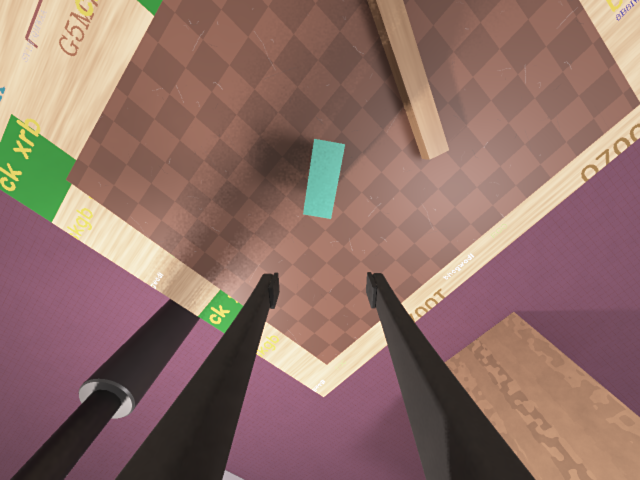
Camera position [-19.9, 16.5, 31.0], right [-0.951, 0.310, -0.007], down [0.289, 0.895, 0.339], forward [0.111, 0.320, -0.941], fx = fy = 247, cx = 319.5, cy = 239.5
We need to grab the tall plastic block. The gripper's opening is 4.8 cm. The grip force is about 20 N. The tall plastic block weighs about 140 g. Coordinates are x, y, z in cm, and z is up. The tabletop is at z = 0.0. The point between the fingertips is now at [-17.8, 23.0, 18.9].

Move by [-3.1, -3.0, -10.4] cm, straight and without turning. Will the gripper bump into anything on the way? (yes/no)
yes

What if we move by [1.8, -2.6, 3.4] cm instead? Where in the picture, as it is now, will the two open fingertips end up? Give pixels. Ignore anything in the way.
[199, 281] and [320, 280]

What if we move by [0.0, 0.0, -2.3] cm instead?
[284, 264] and [360, 264]
